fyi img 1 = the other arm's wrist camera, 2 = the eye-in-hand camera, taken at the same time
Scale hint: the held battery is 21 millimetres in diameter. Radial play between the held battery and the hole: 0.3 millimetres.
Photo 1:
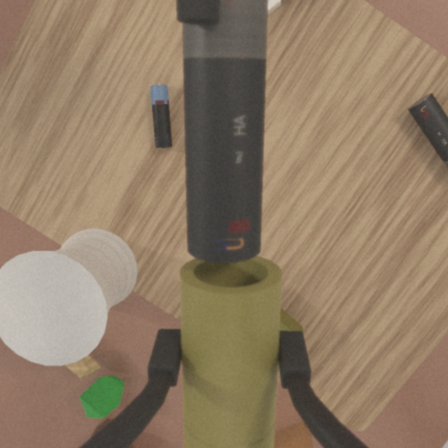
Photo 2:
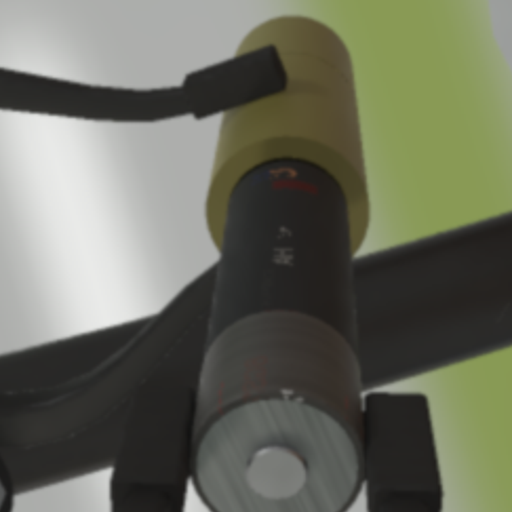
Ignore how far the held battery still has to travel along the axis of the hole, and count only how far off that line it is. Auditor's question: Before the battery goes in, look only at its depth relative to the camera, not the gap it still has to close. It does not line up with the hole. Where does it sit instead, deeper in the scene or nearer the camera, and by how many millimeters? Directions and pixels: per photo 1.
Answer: Deeper in the scene, 1 mm
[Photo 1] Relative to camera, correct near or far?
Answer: Near
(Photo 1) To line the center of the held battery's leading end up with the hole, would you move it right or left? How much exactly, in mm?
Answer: Right, 2 mm
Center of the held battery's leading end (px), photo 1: [224, 249]
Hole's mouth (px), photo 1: [230, 271]
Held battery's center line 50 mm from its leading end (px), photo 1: [224, 64]
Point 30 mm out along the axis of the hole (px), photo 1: [232, 167]
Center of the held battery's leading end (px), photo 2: [287, 216]
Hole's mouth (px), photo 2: [287, 213]
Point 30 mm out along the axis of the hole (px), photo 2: [284, 294]
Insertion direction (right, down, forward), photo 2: [0.02, -0.36, 0.93]
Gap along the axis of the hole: 6 mm
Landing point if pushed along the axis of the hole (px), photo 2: [288, 201]
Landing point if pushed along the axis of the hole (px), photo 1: [223, 269]
